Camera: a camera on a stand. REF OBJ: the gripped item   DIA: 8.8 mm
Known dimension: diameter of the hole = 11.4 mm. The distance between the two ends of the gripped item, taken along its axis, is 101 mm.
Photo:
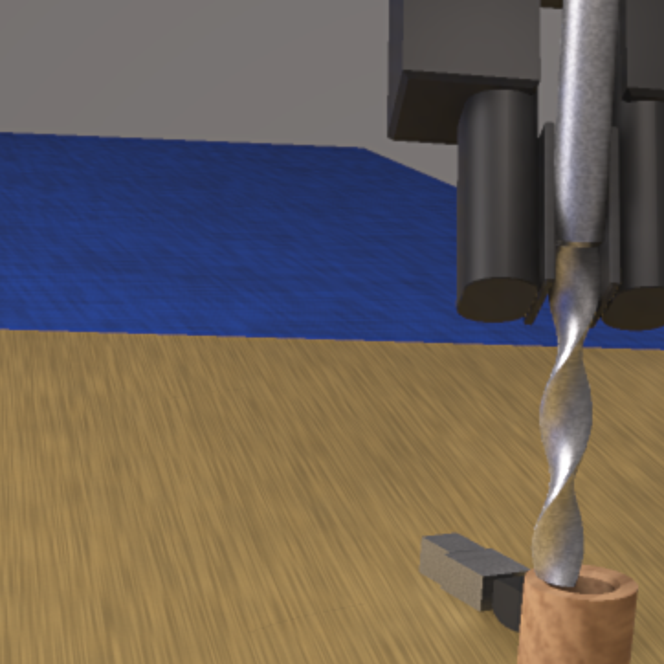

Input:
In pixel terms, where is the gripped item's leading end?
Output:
(555, 580)
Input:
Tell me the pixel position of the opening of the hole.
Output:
(581, 581)
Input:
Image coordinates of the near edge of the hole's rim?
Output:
(580, 592)
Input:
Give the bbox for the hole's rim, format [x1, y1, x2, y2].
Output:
[547, 570, 615, 592]
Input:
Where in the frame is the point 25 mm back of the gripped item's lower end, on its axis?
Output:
(564, 433)
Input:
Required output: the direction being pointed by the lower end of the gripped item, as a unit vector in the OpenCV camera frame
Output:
[-0.06, 0.97, 0.24]
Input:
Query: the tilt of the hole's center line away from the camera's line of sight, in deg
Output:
72
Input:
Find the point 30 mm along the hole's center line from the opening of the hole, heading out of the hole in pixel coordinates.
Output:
(598, 408)
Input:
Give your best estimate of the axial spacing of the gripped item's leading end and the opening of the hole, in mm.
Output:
0.4
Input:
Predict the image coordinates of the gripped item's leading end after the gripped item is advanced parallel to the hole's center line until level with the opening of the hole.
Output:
(555, 582)
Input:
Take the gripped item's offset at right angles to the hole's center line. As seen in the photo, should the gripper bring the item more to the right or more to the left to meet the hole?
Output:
It should bring it more to the right.
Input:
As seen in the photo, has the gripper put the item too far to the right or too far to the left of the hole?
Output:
It has put it too far to the left.
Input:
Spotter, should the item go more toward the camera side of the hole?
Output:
No
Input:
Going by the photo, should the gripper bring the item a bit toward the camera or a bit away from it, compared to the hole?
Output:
A bit away from the camera, 2.0 mm.
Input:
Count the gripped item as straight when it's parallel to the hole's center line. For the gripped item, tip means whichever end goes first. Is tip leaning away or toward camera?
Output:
toward
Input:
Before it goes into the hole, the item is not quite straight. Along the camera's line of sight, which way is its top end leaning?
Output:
Away from the camera
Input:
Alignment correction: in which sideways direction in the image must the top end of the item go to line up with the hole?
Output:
Right
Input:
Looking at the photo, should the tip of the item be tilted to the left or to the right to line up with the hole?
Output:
To the left.
